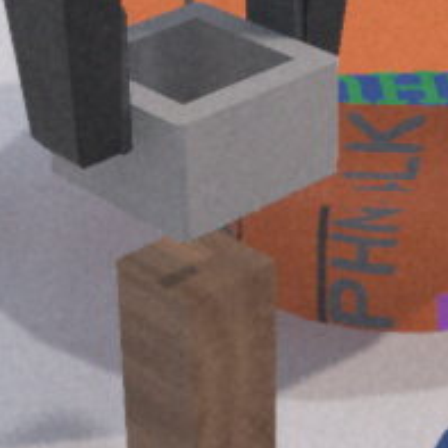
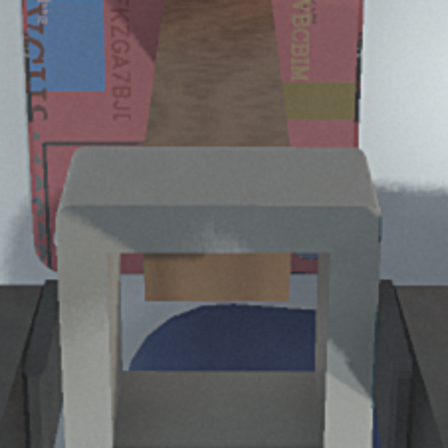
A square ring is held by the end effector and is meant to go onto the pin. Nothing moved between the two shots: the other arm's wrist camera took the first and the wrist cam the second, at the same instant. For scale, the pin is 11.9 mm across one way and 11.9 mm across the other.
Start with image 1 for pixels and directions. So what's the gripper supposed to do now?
It's lined up and straight, so slide it straight on.
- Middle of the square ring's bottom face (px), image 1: [193, 171]
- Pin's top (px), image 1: [195, 260]
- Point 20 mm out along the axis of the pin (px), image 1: [190, 87]
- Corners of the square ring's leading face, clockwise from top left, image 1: [47, 171], [201, 107], [341, 172], [184, 246]
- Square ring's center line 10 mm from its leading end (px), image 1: [190, 82]
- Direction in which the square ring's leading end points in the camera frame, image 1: [0.03, 0.88, 0.48]
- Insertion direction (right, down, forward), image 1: [0.03, 0.88, 0.48]
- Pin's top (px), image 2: [217, 233]
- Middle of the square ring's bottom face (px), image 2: [218, 282]
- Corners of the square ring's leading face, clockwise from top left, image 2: [71, 145], [367, 145], [356, 410], [81, 409]
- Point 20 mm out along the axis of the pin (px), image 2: [216, 336]
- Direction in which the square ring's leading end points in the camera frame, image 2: [0.02, -0.42, 0.91]
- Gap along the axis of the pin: 10.4 mm
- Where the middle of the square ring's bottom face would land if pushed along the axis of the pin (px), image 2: [218, 232]
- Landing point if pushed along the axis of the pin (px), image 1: [196, 259]
